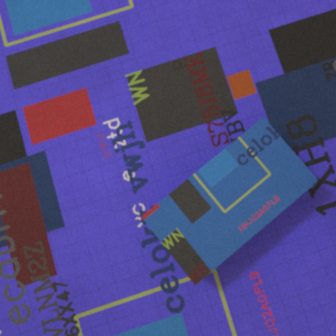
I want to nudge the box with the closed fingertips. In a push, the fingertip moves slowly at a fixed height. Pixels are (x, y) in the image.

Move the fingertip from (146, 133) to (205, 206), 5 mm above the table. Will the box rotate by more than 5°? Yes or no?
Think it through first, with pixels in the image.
In the image, it goes mostly down.
The center of mass is at (231, 199).
The push's line passes left of the center of mass.
Pushing down, left of the center of mass, turns it counterclockwise.
Answer: Yes
